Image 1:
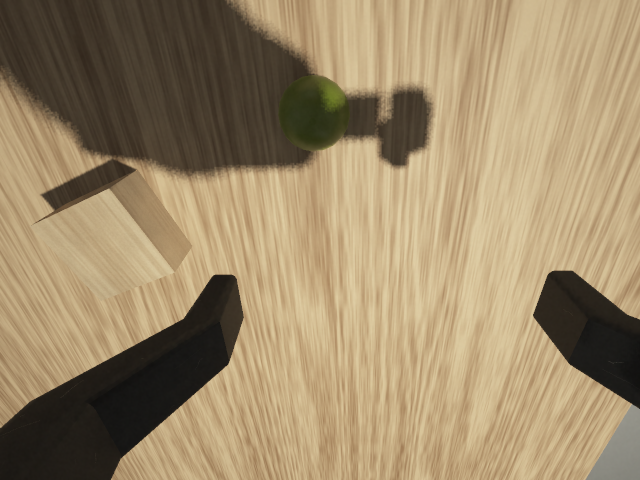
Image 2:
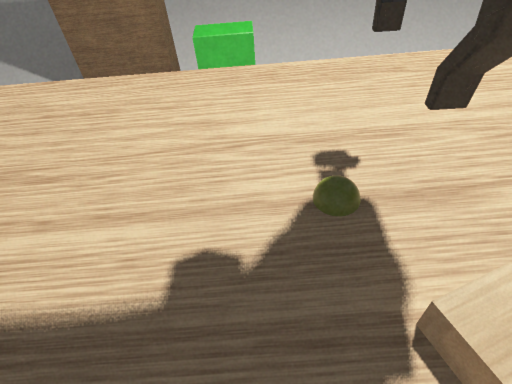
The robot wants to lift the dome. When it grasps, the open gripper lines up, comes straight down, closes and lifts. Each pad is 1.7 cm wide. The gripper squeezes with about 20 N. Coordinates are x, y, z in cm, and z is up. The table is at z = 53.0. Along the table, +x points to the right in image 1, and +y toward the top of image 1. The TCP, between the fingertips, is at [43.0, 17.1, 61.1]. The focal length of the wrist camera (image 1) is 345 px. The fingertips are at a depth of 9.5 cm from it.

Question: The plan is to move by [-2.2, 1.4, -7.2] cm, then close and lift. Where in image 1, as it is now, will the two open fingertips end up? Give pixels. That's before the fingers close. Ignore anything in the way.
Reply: [224, 167] and [411, 162]

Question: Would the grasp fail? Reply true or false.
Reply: true
